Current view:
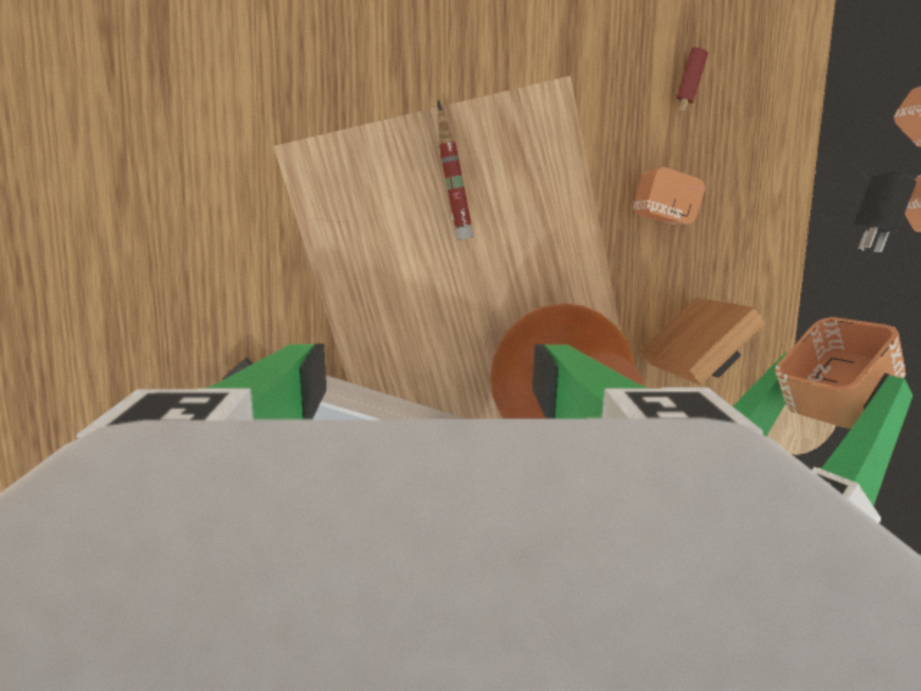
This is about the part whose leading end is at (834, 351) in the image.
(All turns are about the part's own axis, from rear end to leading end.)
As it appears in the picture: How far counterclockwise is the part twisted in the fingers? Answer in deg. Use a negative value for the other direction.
2

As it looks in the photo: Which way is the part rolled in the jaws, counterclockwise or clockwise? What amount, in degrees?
Counterclockwise, 2 degrees

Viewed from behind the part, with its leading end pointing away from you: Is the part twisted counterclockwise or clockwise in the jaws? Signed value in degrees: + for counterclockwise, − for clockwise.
-2
